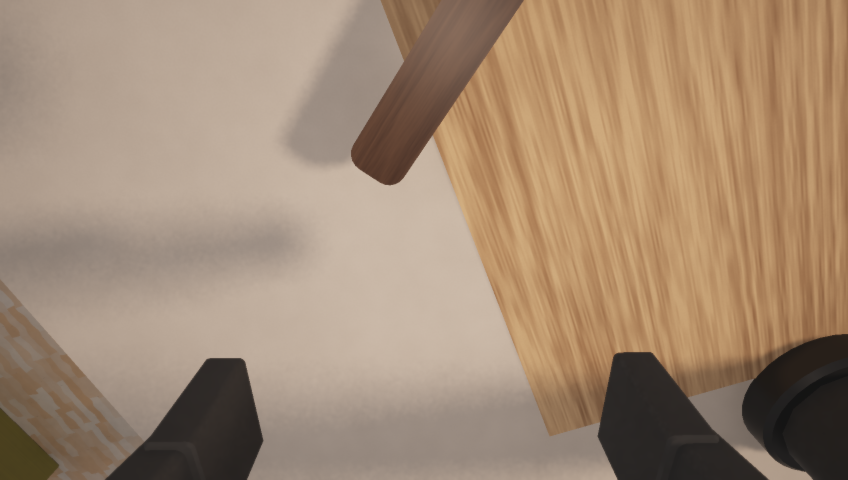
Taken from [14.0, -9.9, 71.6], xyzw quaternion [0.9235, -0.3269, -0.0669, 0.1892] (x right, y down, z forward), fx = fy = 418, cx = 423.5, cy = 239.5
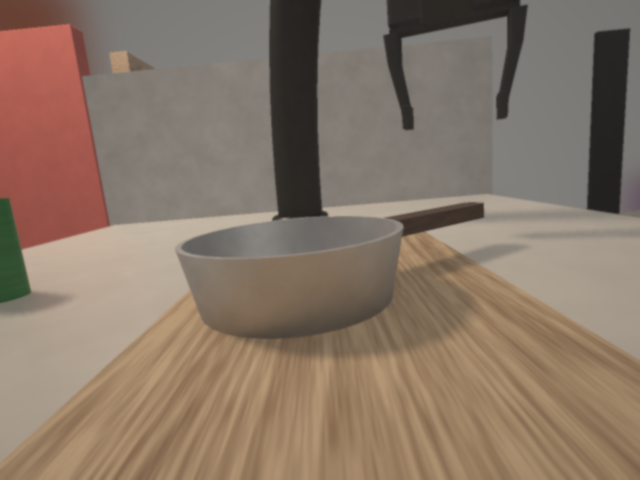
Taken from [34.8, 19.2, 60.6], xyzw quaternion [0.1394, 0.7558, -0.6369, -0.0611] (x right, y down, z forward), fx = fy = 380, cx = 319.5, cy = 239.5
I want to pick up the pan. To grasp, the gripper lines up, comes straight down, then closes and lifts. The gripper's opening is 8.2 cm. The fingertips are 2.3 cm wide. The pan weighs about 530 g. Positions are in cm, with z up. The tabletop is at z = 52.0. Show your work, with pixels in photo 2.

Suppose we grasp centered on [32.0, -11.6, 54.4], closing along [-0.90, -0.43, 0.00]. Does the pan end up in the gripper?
Open fingertips: [203, 265] and [289, 244]
Their height above the table: 2.4 cm
Way in: a finger hits the pan at [303, 218].
Answer: No
